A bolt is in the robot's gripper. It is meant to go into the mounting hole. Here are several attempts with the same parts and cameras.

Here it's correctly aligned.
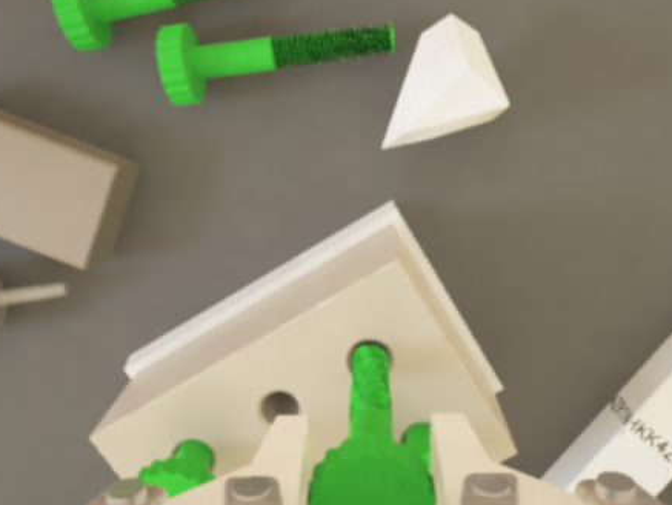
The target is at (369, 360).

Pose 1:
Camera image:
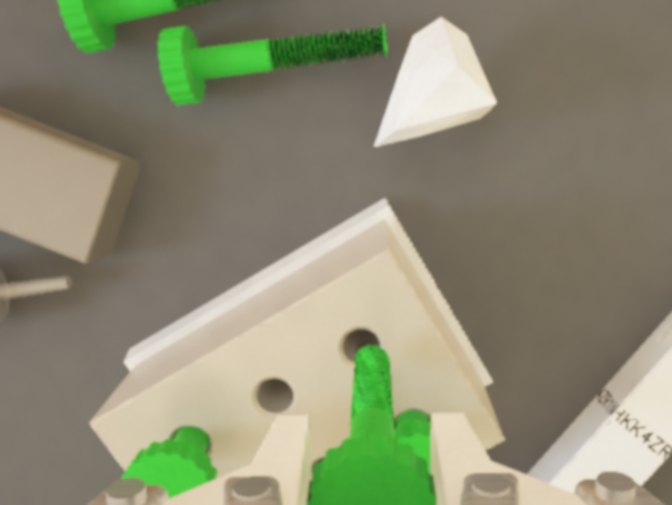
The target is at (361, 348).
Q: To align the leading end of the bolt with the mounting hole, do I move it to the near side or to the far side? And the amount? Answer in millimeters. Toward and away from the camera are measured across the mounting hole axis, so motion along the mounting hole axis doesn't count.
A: near side, 0.8 mm
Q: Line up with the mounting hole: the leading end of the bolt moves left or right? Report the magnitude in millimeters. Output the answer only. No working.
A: left, 2.4 mm
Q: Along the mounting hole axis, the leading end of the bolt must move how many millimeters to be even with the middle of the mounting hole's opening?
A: 6.0 mm

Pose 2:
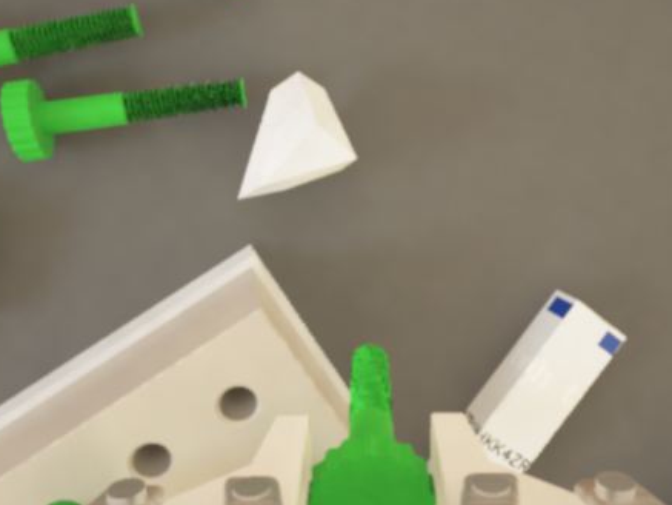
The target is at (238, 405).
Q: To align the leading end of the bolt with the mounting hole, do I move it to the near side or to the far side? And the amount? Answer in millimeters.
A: far side, 5.6 mm
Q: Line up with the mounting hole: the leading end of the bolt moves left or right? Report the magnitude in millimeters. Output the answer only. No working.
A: left, 30.5 mm
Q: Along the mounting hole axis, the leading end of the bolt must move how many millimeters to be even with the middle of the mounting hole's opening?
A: 10.8 mm

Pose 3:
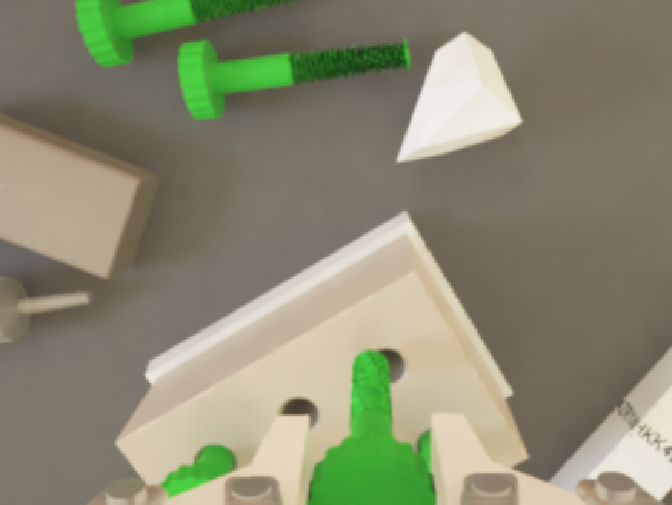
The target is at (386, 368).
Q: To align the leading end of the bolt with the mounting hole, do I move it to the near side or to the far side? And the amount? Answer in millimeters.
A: far side, 2.9 mm
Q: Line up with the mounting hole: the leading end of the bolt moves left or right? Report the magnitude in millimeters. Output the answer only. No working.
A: right, 3.7 mm
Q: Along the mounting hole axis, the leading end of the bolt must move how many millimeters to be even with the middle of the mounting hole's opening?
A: 4.9 mm

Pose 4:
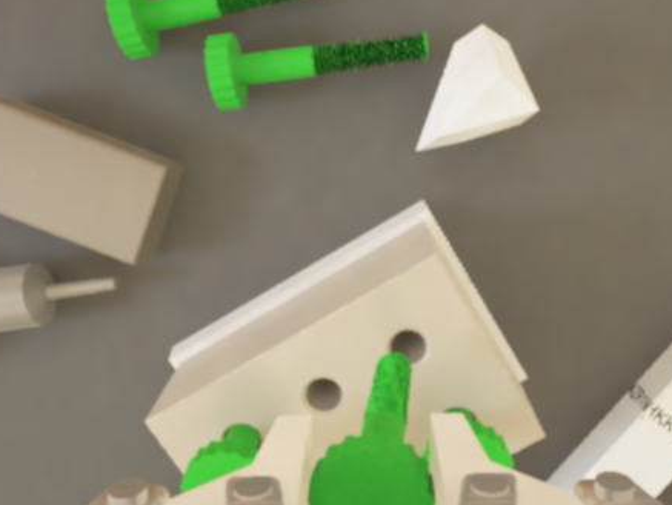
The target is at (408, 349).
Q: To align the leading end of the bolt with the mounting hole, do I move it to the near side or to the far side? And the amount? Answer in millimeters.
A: far side, 0.5 mm
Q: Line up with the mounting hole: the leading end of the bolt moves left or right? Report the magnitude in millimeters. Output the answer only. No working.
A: right, 3.8 mm
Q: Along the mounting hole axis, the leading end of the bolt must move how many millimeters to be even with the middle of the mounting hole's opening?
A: 11.3 mm

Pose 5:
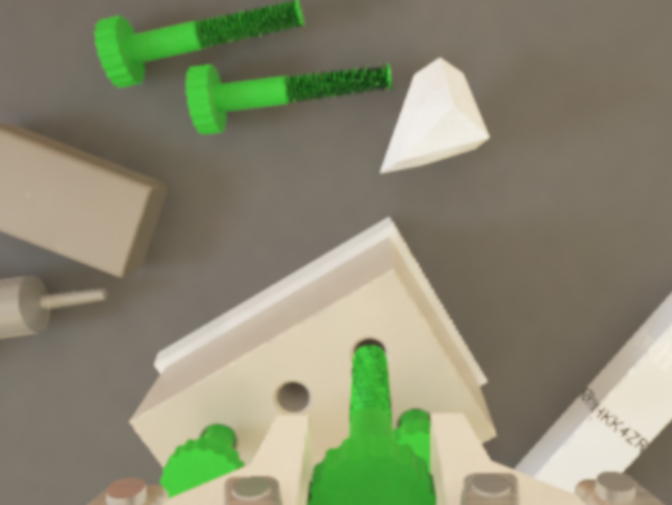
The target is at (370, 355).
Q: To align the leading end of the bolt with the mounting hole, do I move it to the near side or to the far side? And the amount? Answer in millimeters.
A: far side, 9.3 mm
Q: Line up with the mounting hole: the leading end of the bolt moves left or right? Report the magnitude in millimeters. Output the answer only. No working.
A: 0.0 mm
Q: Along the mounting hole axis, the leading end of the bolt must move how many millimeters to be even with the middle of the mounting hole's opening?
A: 25.9 mm

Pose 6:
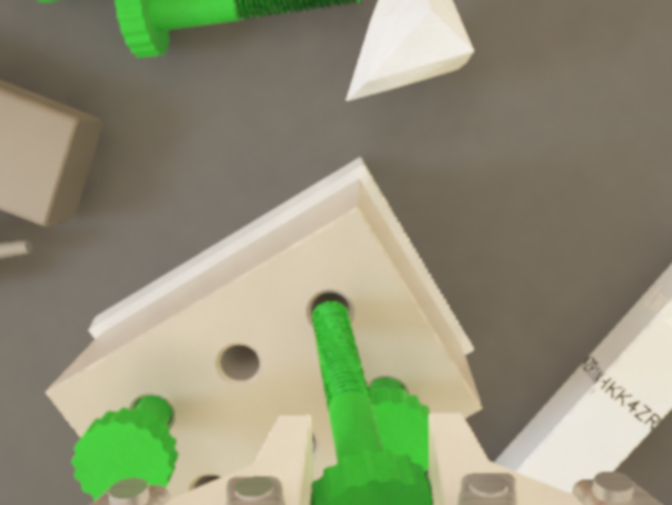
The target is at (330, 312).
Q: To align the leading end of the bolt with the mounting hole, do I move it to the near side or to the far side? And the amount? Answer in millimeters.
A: near side, 0.3 mm
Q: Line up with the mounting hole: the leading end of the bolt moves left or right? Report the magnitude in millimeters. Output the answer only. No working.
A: left, 0.1 mm
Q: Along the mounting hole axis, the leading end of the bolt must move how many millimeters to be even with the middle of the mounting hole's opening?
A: 1.7 mm

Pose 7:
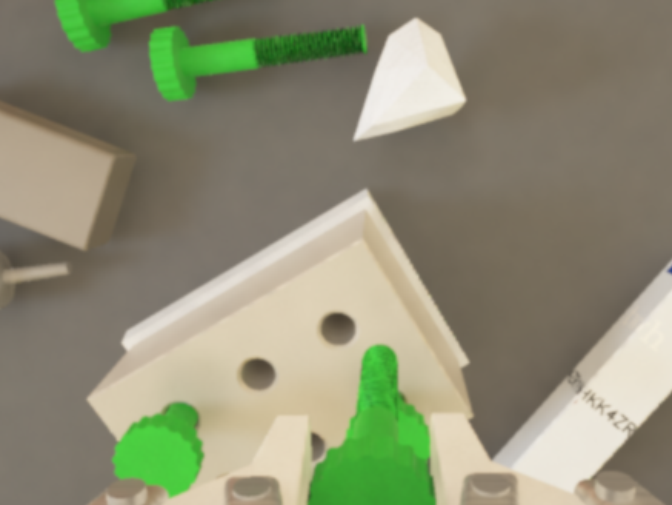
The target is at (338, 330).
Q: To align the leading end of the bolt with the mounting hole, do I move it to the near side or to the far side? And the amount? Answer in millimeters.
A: far side, 0.8 mm
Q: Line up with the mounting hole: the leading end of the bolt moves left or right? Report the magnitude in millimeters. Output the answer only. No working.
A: left, 10.0 mm
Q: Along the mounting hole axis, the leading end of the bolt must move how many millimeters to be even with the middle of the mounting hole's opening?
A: 18.1 mm
